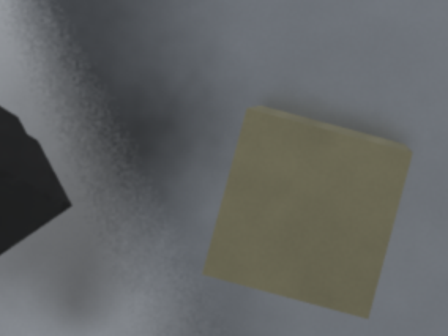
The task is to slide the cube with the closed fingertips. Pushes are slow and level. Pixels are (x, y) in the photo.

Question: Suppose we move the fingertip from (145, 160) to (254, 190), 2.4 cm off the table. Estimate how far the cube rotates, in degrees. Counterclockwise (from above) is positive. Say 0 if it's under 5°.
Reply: 0

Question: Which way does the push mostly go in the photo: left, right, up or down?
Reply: right
